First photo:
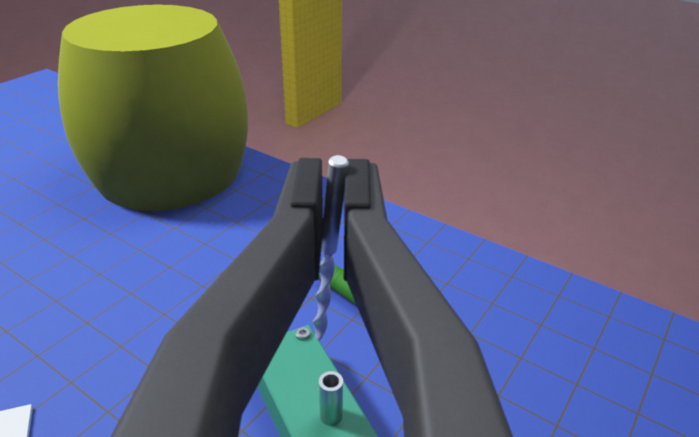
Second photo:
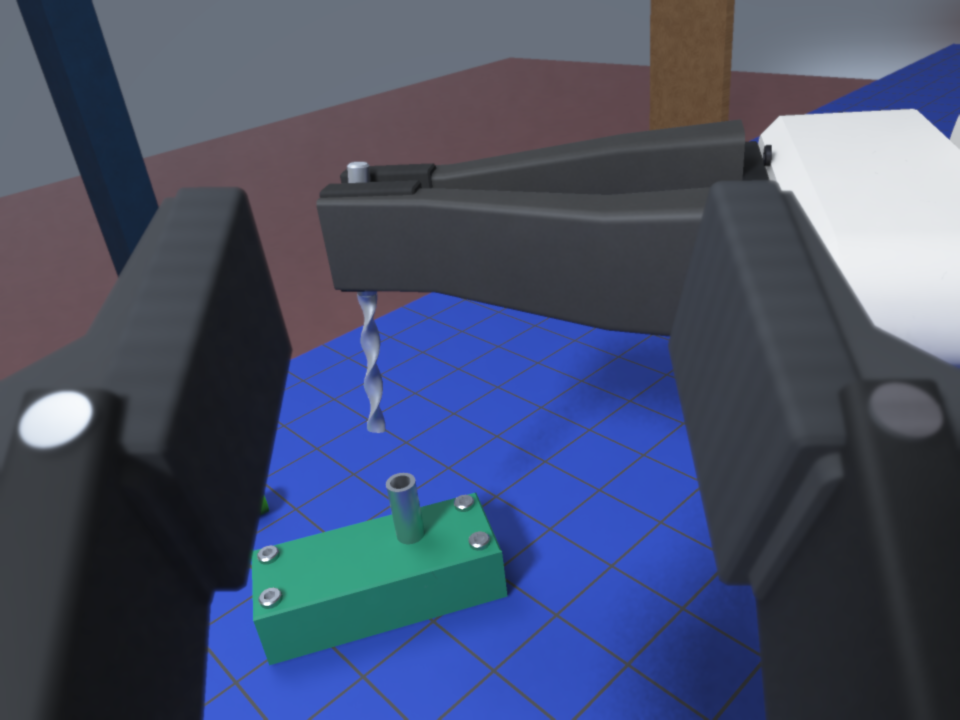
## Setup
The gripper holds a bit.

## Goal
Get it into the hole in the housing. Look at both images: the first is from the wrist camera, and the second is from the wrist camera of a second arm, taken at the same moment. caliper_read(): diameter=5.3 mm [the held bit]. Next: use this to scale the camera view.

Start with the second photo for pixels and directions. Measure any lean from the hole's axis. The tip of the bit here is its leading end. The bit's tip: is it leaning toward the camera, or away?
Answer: toward

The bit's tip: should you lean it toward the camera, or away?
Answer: away

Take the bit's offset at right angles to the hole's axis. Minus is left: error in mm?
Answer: -4 mm

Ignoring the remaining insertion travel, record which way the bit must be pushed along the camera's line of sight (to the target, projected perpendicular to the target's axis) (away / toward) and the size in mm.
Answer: Away, 3 mm

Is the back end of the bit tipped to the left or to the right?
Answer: right
